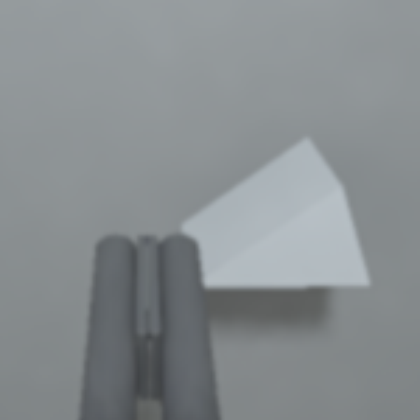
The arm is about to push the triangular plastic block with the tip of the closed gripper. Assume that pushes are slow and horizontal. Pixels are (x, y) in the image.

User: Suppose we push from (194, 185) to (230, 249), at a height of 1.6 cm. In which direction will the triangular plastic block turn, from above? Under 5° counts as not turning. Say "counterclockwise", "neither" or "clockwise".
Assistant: counterclockwise
